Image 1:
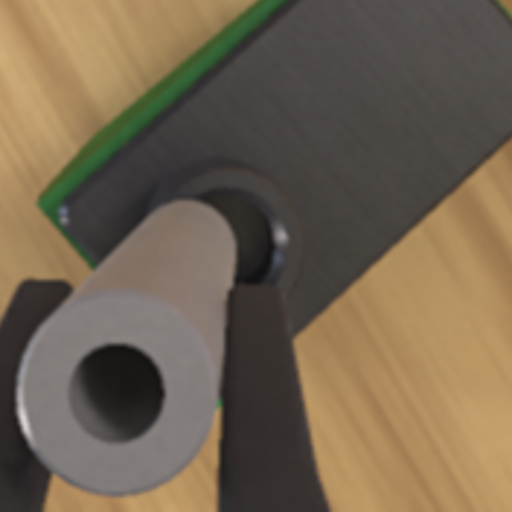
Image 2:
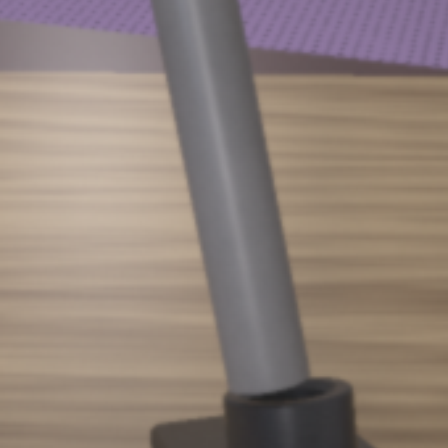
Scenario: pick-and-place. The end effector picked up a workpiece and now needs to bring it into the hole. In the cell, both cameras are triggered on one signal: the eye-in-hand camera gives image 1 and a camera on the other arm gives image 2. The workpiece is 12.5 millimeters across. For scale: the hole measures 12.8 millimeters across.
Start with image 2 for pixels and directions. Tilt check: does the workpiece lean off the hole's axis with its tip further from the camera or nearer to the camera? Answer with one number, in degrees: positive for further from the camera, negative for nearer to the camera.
3

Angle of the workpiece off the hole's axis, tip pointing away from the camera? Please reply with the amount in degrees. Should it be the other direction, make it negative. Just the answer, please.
3

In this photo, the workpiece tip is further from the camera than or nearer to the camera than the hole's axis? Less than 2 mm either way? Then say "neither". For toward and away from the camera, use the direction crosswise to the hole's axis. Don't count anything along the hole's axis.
nearer

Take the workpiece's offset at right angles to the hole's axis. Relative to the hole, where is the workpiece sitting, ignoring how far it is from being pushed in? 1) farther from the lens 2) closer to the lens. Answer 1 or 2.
2

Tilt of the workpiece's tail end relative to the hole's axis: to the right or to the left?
left
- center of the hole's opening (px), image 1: (226,248)
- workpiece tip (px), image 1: (185,251)
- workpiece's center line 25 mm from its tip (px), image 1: (176,270)
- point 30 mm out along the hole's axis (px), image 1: (248,289)
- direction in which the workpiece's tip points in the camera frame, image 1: [0.03, 0.17, 0.99]
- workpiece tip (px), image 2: (269,380)
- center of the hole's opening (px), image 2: (287,389)
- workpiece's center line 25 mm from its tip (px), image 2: (237,217)
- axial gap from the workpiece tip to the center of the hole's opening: 2.6 mm
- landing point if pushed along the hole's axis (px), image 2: (271,397)
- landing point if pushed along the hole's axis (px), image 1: (184,248)

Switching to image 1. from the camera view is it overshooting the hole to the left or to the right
to the left

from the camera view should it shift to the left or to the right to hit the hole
to the right
